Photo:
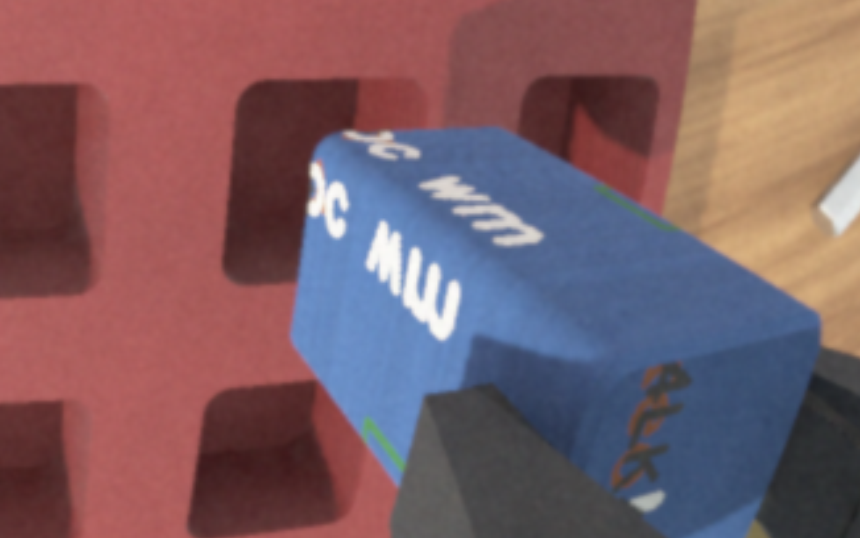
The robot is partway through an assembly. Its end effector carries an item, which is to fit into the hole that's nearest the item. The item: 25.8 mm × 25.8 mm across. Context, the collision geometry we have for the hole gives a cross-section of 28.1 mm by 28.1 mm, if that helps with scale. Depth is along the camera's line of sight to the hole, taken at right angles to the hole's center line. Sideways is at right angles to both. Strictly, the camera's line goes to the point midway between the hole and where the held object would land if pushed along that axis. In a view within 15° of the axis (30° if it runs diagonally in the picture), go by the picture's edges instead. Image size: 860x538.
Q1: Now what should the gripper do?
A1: It's lined up and straight, so push it straight in.
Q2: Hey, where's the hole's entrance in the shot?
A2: (328, 183)
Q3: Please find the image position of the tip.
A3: (401, 237)
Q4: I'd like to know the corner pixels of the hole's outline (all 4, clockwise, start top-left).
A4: (237, 79), (432, 77), (404, 273), (218, 288)
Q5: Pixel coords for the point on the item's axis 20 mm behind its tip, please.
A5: (493, 317)
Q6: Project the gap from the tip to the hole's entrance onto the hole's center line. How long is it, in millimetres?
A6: 20.3 mm
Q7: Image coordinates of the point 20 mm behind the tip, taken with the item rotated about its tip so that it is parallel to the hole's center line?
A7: (492, 317)
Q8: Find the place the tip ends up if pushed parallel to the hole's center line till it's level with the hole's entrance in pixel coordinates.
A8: (330, 177)
